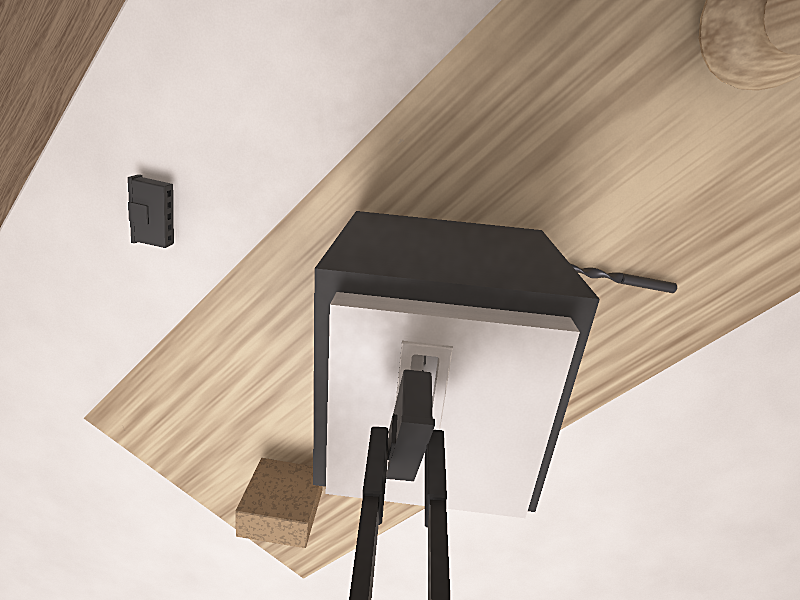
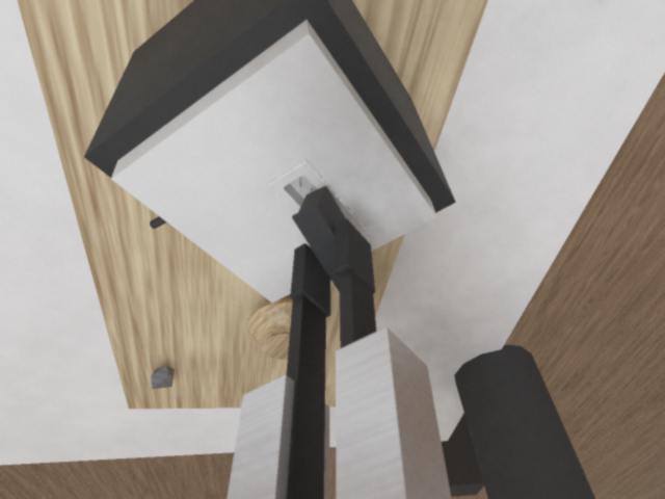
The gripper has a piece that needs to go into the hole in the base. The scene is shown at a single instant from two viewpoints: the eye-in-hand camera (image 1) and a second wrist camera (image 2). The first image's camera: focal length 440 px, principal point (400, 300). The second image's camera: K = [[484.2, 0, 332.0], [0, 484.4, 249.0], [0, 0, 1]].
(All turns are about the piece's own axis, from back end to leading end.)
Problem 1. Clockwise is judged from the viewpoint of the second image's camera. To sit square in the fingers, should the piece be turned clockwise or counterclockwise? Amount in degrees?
counterclockwise, 7.4 degrees
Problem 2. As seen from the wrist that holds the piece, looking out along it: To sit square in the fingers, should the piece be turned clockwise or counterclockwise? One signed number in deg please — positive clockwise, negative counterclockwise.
-7.4
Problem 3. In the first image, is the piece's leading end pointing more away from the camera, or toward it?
away
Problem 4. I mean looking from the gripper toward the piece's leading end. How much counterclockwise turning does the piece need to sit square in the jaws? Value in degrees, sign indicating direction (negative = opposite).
+7.4
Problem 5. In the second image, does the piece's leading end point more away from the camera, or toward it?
away
